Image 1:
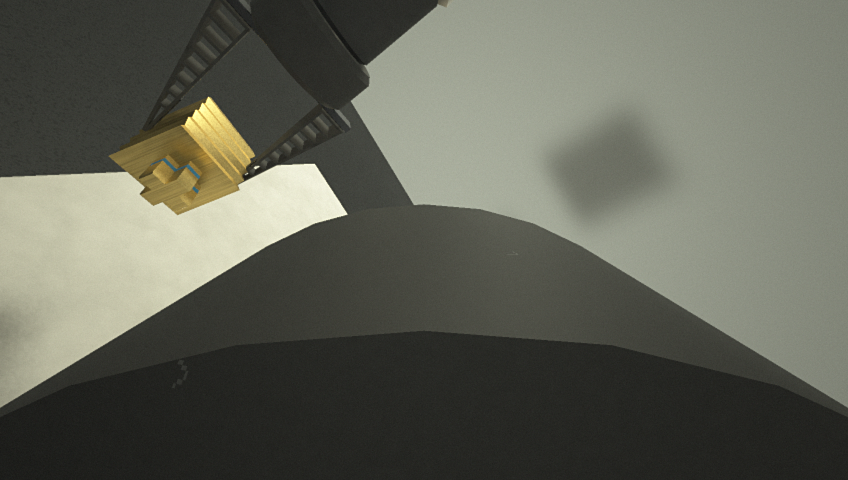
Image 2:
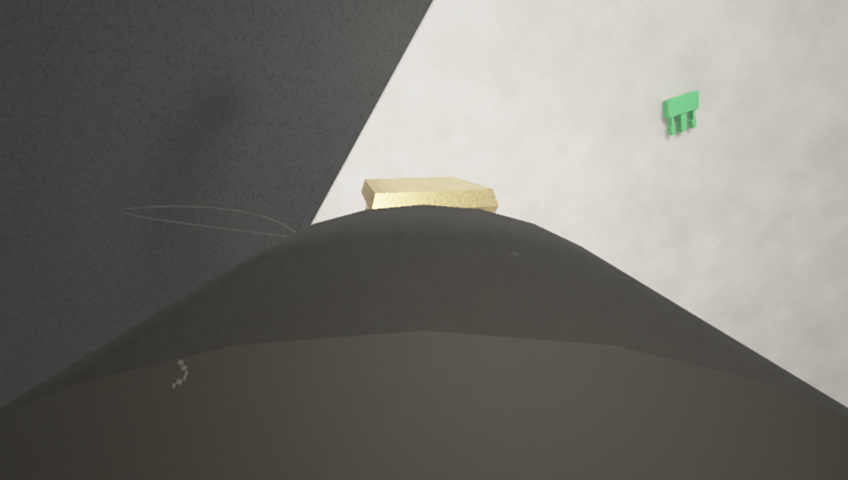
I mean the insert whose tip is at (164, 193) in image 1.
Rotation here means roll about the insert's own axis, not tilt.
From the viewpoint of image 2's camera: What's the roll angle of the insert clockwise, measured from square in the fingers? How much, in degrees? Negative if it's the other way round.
-15
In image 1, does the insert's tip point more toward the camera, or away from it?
toward
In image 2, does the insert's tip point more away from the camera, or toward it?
away
